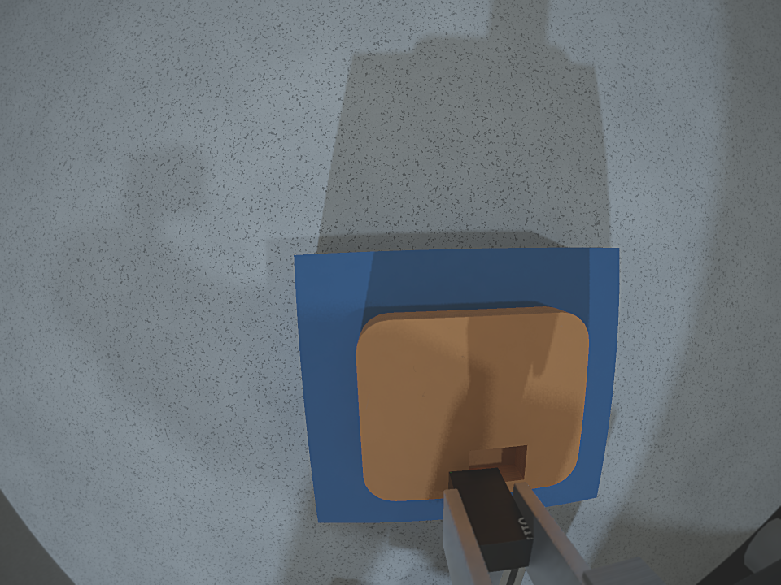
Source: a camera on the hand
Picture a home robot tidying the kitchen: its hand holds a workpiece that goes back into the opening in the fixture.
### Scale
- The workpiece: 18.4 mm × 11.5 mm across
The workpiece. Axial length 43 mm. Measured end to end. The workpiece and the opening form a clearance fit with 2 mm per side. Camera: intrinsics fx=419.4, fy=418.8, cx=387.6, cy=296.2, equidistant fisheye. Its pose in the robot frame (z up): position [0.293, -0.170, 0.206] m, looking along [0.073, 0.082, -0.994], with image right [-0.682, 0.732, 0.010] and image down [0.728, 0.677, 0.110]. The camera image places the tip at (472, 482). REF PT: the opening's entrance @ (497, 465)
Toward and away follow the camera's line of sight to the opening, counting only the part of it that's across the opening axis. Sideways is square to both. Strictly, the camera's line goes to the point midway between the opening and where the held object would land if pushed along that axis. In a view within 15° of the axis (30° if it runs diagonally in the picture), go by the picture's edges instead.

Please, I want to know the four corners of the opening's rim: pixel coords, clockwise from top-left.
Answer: (469, 450), (527, 445), (524, 479), (468, 485)
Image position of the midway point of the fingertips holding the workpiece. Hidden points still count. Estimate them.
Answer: (484, 513)
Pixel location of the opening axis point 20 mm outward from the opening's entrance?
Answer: (512, 493)
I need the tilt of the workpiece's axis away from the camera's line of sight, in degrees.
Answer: 34 deg
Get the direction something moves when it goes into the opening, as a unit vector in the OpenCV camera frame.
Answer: [-0.01, -0.11, 0.99]
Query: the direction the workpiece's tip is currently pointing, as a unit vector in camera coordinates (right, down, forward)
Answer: [-0.01, -0.11, 0.99]
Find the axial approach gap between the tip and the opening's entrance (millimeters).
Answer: 3 mm
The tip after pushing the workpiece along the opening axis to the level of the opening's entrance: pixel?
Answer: (471, 477)
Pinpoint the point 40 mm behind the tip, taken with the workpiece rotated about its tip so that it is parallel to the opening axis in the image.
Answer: (498, 550)
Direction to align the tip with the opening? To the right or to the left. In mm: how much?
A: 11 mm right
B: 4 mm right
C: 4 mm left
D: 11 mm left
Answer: A
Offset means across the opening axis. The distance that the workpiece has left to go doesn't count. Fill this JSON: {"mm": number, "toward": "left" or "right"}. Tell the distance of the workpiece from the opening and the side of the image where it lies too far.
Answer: {"mm": 11, "toward": "left"}
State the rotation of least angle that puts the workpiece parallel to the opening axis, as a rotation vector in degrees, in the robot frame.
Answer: [0, 0, 0]
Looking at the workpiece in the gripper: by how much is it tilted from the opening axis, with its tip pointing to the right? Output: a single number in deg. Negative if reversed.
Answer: 0
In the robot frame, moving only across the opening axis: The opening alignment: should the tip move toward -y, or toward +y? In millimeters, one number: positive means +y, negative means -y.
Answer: 4
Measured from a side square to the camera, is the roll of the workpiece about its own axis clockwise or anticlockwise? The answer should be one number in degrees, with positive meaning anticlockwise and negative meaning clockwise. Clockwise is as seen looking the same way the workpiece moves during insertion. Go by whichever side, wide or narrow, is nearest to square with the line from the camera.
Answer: -20
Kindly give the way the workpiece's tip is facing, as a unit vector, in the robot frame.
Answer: [0.00, 0.00, -1.00]
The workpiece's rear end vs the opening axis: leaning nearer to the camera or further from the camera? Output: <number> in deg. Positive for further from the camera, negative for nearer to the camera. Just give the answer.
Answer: 0
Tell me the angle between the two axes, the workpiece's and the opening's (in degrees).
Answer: 0 deg
